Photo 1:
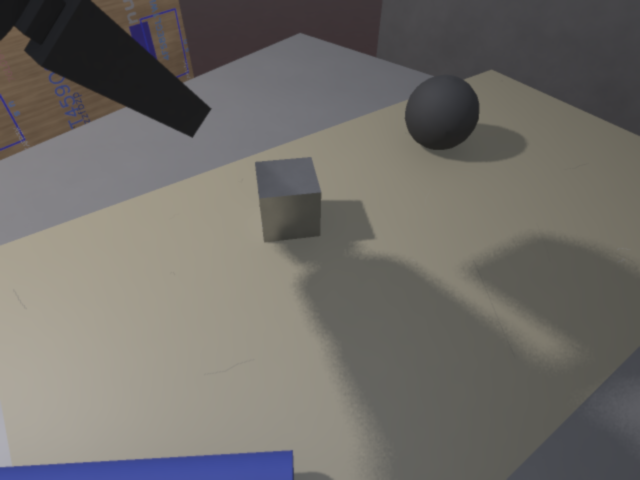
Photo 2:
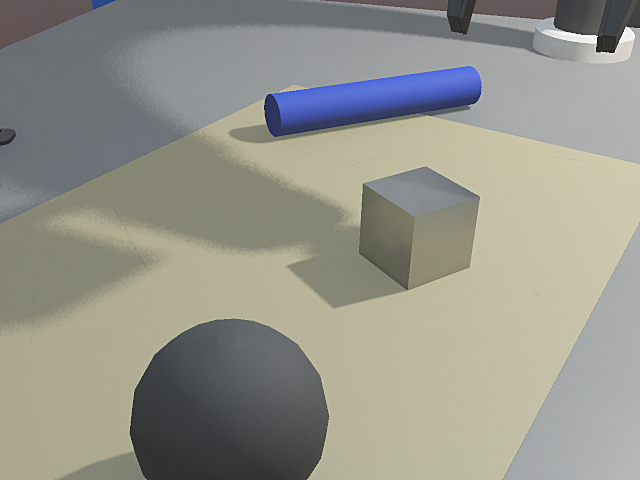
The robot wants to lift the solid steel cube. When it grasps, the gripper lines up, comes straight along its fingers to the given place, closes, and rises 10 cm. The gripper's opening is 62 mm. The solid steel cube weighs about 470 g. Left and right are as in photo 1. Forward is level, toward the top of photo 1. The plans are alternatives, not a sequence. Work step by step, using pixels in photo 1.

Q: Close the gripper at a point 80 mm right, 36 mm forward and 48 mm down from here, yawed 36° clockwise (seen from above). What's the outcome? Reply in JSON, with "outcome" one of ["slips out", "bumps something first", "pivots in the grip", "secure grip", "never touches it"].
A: Open fingertips: (311, 115) and (322, 167)
Their height above the table: 55 mm
Way in: clear.
Between the pads: nothing. They close 16 mm to the side of it.
Answer: {"outcome": "never touches it"}

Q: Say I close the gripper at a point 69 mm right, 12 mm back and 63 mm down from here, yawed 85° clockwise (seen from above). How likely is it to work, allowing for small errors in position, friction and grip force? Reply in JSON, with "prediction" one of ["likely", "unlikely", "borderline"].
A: Open fingertips: (258, 229) and (330, 181)
Their height above the table: 40 mm
Way in: clear.
The fingers overlap it by 6 mm from their tips.
They meet a corner or a slope.
That's too steep for friction to hold.
Answer: {"prediction": "unlikely"}
